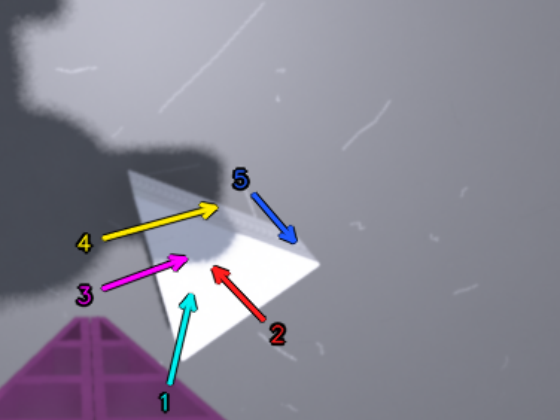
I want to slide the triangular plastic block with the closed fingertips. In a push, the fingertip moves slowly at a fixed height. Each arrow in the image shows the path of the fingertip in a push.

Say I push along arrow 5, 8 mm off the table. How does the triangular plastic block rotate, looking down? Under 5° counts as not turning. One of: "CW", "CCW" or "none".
CW
